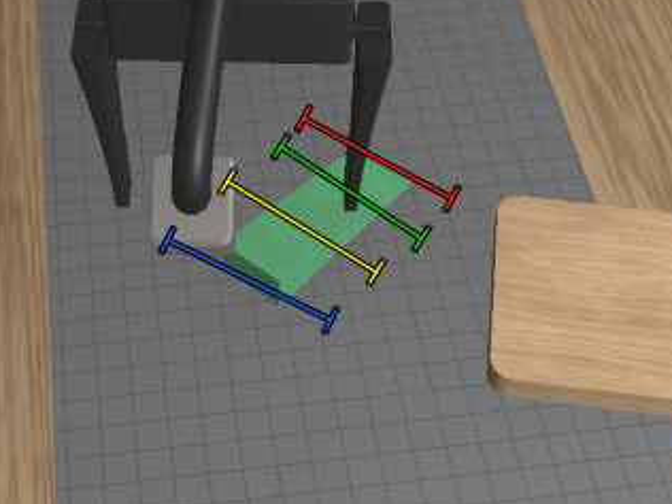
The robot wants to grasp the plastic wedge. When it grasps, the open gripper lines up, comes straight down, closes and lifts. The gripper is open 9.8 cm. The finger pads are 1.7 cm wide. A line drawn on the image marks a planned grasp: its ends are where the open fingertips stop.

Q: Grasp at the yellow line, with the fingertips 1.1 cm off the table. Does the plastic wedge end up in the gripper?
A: Yes.
